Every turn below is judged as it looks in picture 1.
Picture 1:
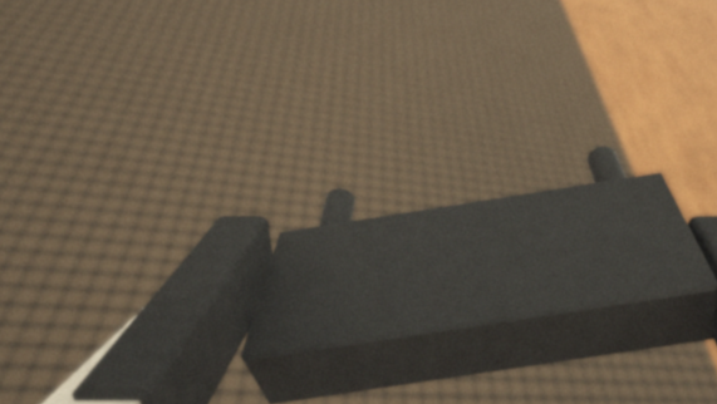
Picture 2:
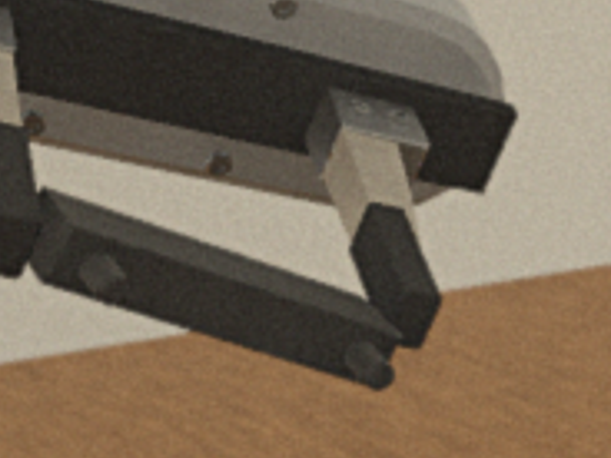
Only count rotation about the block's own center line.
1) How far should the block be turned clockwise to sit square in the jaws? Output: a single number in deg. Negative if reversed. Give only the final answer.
9
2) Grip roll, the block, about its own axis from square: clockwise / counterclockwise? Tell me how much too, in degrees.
counterclockwise, 9 deg
